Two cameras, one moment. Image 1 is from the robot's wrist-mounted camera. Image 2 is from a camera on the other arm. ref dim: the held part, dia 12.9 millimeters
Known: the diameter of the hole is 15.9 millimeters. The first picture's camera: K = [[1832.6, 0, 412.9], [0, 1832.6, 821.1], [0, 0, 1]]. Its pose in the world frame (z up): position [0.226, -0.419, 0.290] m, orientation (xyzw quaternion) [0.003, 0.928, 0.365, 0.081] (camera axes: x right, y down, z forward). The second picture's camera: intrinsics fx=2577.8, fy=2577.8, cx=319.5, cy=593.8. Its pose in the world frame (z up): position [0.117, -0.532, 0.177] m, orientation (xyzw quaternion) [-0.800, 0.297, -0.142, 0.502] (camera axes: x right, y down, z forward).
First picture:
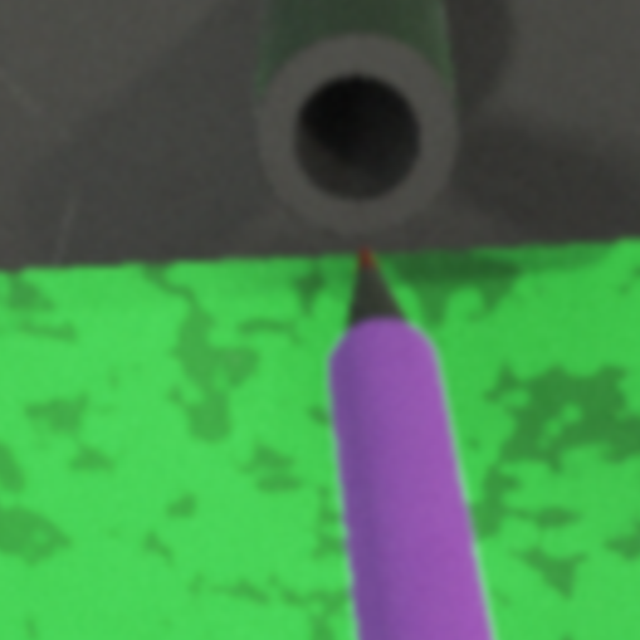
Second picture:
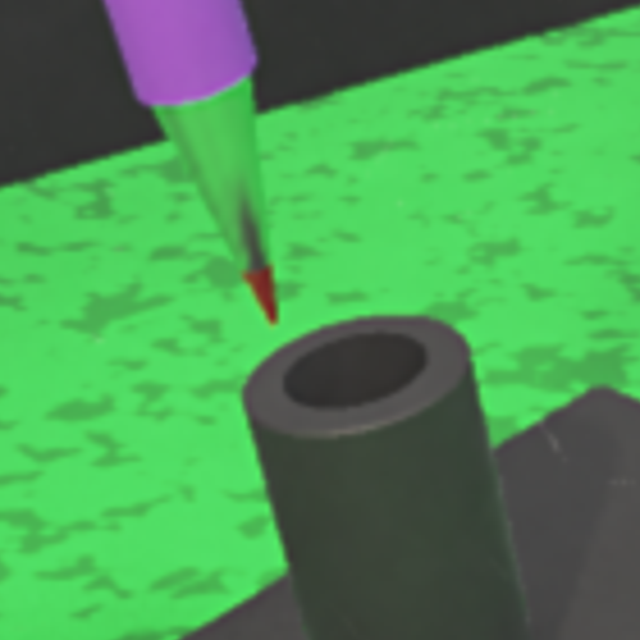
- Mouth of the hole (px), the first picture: (356, 139)
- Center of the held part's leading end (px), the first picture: (364, 252)
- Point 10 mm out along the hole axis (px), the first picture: (357, 173)
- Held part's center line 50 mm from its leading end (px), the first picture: (396, 462)
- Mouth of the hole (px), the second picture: (354, 370)
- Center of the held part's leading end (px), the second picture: (274, 322)
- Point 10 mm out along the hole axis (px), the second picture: (334, 287)
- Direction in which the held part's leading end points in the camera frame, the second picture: [0.26, 0.79, 0.56]
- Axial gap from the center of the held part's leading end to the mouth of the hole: 1.9 mm
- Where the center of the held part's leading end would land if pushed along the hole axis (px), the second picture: (278, 337)
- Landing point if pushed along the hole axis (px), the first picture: (364, 245)

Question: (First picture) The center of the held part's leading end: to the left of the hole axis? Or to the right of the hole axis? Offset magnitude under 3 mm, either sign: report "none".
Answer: none

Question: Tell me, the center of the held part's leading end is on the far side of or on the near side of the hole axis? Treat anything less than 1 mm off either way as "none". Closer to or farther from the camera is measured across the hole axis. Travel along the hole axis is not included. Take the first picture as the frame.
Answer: Far side

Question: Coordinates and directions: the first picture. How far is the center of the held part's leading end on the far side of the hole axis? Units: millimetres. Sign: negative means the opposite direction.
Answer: 13.8

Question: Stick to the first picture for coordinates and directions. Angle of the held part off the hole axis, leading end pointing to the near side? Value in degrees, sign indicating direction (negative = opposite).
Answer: 0

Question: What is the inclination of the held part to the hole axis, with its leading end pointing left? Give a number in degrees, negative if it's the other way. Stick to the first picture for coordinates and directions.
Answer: 3

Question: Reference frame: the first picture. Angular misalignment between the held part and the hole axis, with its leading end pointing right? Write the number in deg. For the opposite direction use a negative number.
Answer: -3

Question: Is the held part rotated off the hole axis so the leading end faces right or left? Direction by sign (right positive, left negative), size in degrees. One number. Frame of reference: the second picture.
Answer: 3
